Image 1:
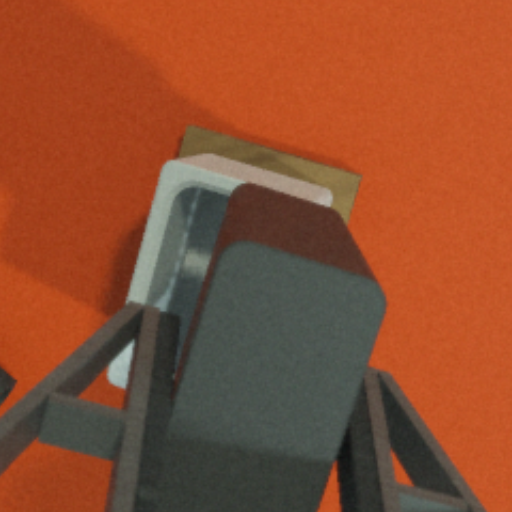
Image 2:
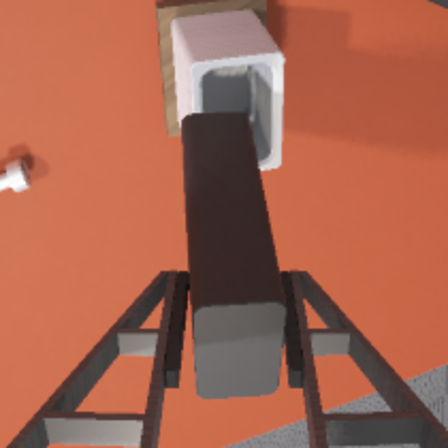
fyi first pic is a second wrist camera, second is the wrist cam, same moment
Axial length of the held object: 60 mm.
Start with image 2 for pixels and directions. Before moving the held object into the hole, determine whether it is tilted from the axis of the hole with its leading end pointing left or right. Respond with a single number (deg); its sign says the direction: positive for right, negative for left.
8

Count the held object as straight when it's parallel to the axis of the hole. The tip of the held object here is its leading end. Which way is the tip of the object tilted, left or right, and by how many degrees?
Right, 8 degrees

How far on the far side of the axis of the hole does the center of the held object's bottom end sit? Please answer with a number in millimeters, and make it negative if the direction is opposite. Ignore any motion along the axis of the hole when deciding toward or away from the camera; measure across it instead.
1.9

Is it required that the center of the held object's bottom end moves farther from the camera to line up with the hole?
No

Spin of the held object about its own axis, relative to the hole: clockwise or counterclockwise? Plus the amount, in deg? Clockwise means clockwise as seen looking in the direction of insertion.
Clockwise, 2 degrees

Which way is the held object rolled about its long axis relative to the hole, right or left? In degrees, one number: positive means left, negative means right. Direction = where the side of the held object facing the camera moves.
-2

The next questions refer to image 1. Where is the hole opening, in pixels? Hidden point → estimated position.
(208, 295)

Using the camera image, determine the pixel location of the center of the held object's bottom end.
(261, 291)

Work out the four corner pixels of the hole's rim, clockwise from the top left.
(177, 181), (294, 216), (238, 407), (125, 371)

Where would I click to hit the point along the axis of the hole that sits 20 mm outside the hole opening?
(180, 317)

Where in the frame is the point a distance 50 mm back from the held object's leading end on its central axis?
(263, 377)

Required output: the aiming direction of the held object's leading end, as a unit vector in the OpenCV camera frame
[0.00, -0.19, 0.98]

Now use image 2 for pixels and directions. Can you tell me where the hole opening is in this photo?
(239, 119)

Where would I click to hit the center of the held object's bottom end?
(215, 160)

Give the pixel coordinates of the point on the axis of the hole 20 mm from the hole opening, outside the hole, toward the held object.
(260, 164)

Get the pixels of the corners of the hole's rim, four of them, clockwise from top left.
(202, 72), (274, 63), (272, 161), (207, 171)

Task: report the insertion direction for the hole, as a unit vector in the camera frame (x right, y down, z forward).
[-0.23, -0.67, 0.70]

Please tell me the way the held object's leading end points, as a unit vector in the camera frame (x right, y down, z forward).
[-0.09, -0.70, 0.71]

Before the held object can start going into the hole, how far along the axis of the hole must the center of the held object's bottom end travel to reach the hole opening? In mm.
9.6 mm

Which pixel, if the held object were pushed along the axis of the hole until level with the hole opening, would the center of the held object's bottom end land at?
(207, 139)

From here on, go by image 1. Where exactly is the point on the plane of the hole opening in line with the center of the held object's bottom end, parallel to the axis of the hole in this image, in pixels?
(270, 282)

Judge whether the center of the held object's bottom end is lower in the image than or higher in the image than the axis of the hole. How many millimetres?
Higher, 2.1 mm

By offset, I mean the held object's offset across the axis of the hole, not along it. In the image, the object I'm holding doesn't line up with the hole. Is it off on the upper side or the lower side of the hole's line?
upper

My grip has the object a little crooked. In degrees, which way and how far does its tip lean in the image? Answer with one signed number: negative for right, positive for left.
8°

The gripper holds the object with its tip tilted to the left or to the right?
The tip is tilted to the left.
